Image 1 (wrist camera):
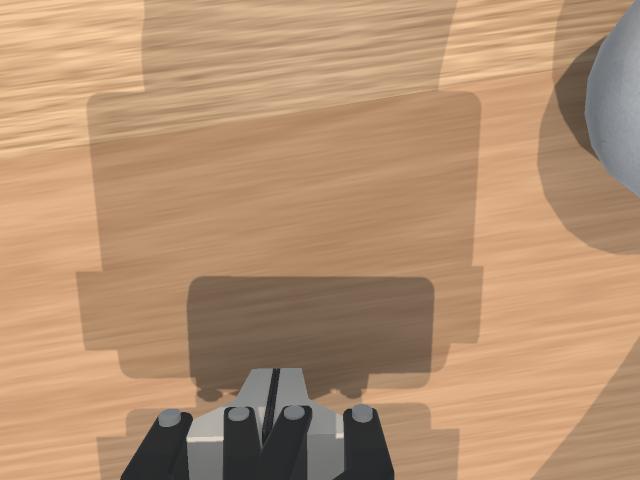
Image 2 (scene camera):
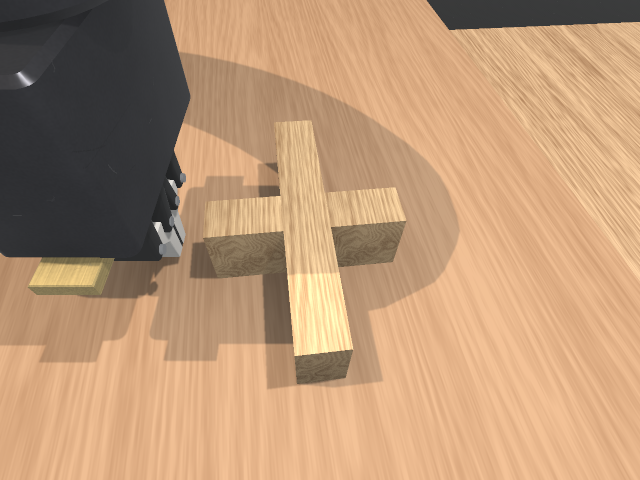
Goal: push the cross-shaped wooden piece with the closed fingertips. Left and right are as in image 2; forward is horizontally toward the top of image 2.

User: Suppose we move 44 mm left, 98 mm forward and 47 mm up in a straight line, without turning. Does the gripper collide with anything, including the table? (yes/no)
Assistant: no
